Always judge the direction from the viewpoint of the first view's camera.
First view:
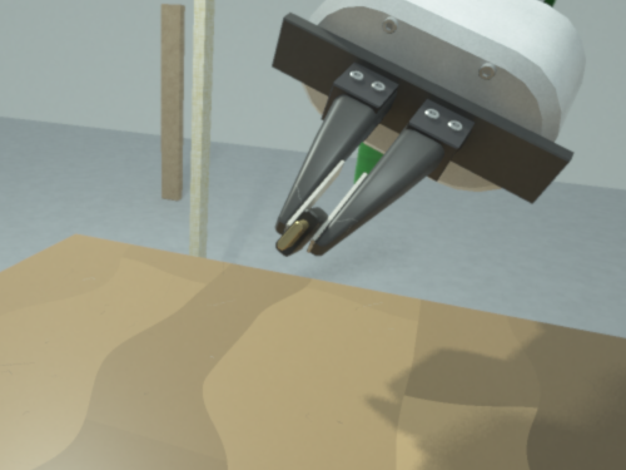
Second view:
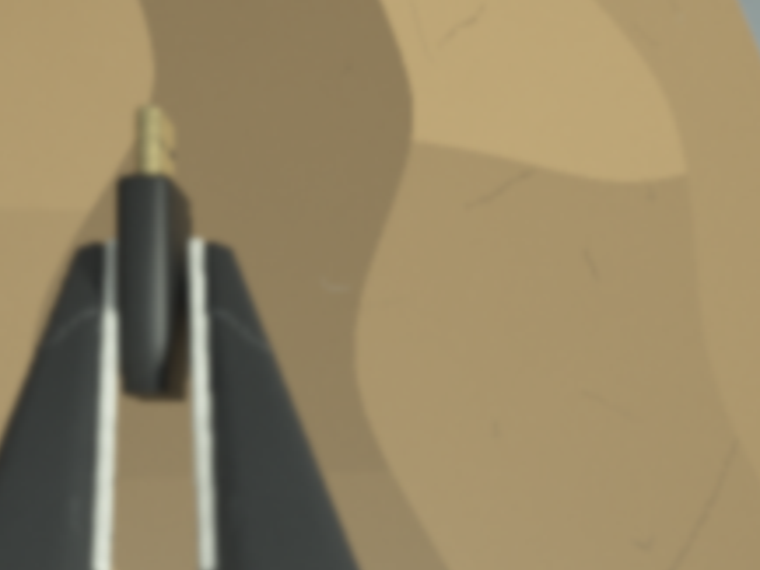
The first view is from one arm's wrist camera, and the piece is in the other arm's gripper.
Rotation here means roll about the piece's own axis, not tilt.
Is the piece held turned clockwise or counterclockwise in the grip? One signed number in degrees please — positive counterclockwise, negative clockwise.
-12
